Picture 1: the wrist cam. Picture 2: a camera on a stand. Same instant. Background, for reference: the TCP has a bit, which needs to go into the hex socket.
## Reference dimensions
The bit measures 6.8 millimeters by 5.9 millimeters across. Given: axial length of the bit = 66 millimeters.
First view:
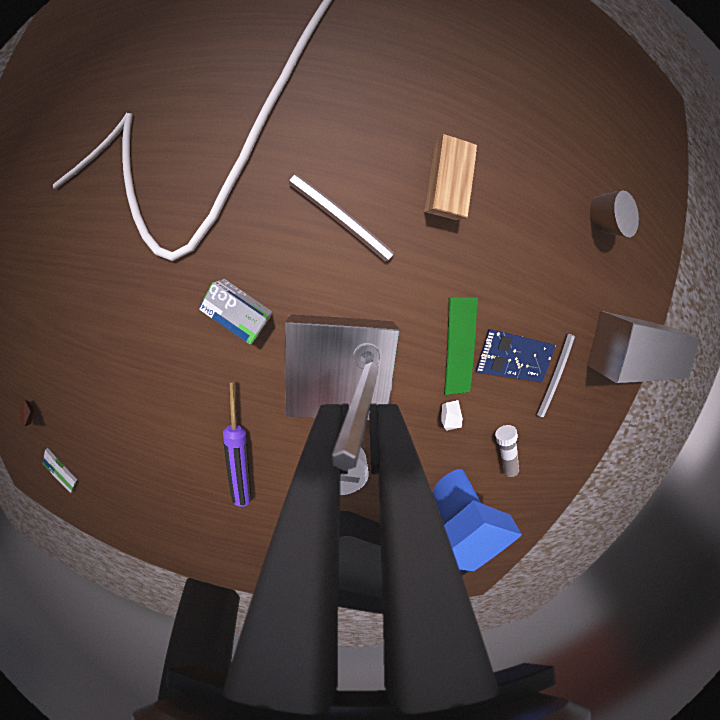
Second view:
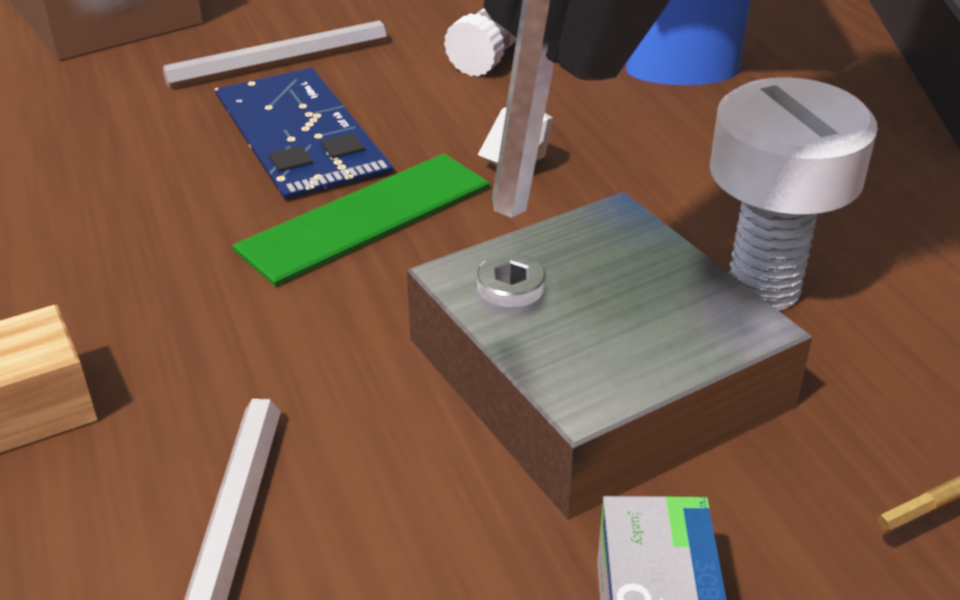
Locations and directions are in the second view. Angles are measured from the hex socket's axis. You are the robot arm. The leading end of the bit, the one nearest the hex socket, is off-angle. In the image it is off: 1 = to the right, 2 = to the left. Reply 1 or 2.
2

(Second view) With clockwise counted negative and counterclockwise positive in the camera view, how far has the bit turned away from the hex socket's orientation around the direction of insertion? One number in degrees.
+6°

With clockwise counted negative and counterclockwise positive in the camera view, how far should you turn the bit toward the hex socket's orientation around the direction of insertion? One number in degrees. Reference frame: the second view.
-6°

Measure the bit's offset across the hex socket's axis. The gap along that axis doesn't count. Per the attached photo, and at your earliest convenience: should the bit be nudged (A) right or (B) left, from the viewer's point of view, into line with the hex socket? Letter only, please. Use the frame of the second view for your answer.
A

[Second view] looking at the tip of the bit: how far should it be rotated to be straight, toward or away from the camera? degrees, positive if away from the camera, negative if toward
-11°
